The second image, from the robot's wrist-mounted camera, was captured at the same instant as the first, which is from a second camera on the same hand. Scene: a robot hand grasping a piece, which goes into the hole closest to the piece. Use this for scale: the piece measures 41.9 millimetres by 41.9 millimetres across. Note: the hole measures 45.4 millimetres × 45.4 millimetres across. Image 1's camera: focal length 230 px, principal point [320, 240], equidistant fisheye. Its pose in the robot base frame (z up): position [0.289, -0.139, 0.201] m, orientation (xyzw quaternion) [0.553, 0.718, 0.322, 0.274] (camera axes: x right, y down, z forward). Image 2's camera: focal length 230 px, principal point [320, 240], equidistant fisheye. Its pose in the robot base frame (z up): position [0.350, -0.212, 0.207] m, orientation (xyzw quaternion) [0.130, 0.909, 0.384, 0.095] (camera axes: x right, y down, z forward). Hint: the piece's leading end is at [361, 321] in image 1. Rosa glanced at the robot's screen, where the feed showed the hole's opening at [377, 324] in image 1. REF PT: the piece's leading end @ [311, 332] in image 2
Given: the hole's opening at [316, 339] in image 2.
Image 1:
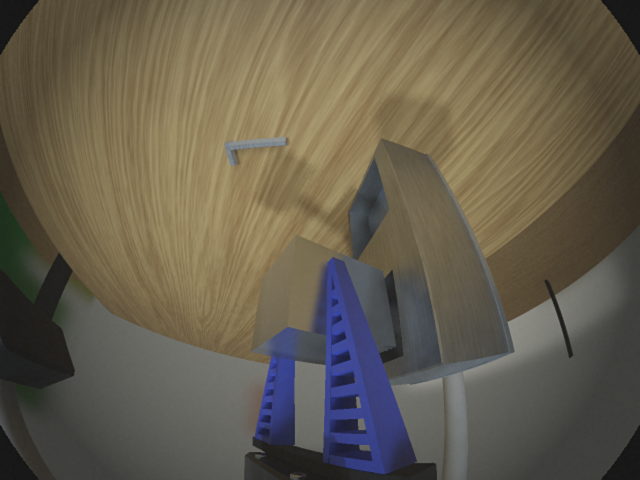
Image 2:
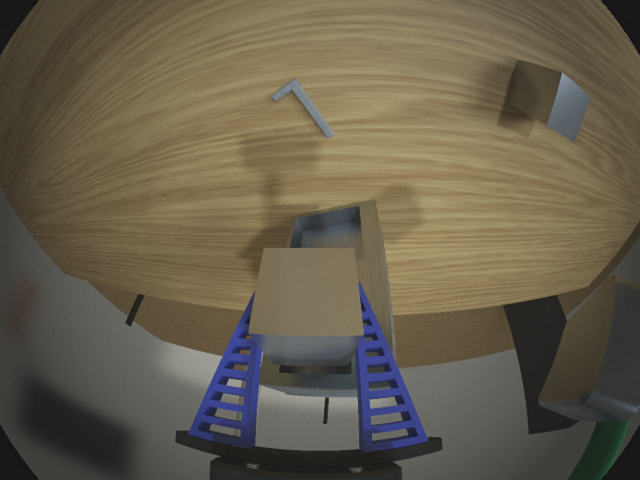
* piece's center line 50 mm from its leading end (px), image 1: [274, 298]
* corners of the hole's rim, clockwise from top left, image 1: [392, 269], [403, 355], [362, 370], [360, 304]
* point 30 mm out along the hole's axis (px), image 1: [324, 320]
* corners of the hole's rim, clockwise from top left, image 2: [288, 309], [352, 304], [351, 374], [278, 372]
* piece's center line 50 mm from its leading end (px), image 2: [307, 289]
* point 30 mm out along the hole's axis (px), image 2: [297, 320]
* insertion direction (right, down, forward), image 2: [0.31, 0.67, 0.67]
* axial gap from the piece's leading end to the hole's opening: 9.5 mm
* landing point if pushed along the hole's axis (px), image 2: [316, 337]
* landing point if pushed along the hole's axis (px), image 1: [377, 322]
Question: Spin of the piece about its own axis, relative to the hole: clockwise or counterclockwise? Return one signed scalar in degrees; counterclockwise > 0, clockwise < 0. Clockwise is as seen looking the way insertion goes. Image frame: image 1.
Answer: +4
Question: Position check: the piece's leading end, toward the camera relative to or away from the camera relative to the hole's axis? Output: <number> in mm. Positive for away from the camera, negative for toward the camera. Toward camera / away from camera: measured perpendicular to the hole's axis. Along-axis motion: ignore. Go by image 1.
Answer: +0.4
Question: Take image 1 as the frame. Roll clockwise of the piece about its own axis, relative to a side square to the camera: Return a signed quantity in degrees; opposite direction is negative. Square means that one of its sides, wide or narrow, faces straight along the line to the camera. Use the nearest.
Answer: -30
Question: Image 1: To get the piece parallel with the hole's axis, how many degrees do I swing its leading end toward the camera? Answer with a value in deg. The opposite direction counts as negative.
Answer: +17
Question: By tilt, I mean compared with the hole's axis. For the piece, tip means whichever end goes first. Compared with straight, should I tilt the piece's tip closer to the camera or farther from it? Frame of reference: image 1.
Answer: Closer to the camera.
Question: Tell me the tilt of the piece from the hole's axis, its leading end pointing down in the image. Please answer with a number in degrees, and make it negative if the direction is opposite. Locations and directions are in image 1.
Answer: +6
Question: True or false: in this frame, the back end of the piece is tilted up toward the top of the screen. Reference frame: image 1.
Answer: True
